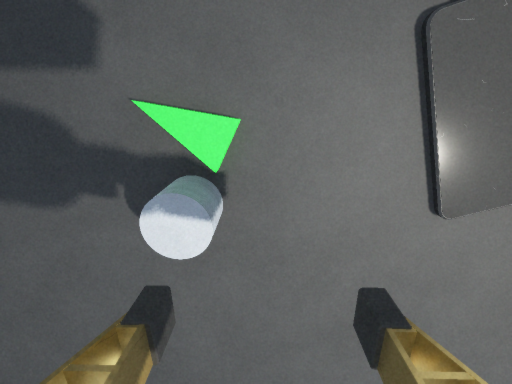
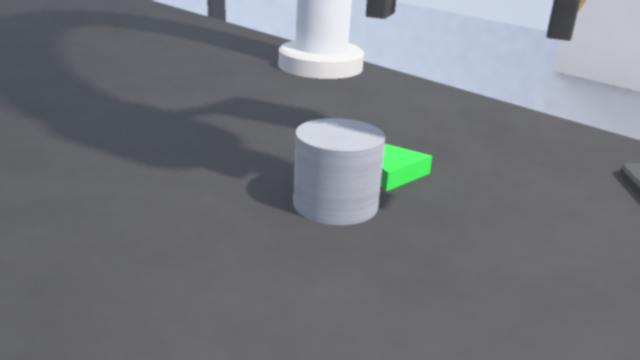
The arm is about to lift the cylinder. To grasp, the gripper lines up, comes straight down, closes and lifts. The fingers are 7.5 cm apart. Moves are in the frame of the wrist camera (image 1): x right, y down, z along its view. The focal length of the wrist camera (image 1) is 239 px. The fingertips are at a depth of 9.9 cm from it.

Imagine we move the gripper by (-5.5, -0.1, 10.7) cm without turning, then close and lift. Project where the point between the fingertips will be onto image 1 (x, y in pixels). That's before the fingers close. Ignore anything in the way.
(195, 245)

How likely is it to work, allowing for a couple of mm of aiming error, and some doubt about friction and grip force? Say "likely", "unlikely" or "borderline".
unlikely

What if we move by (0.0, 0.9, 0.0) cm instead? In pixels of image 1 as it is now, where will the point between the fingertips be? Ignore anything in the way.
(263, 327)

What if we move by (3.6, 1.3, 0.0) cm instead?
(350, 336)

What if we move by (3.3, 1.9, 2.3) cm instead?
(326, 322)

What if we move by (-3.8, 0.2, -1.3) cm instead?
(156, 331)

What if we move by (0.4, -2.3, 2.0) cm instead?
(270, 239)

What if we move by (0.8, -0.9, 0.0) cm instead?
(281, 284)

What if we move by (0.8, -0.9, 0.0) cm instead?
(281, 285)

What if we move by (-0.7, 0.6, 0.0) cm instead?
(245, 320)
